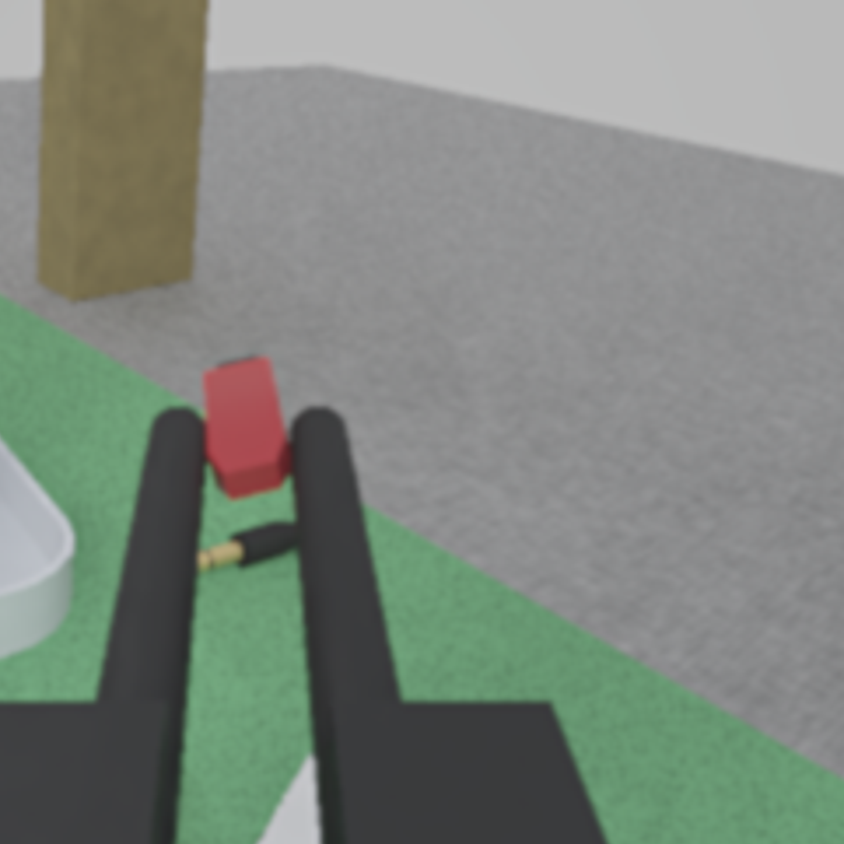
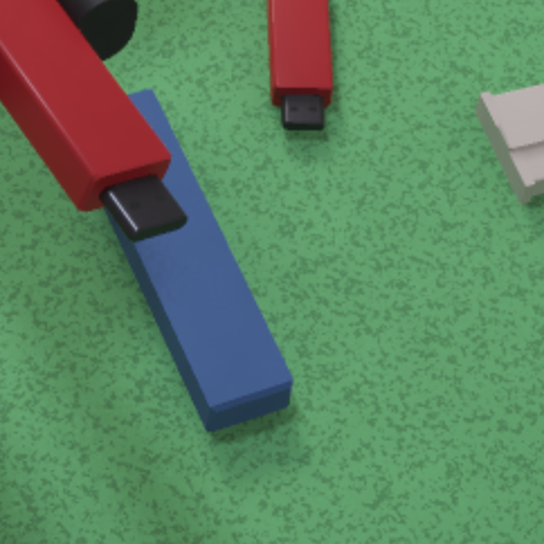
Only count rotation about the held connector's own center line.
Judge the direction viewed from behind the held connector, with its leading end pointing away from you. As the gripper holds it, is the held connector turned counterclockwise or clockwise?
counterclockwise
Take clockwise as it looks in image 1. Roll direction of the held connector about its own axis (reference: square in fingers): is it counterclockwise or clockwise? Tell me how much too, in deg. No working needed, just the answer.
counterclockwise, 14 deg
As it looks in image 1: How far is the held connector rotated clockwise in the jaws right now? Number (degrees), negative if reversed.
-14
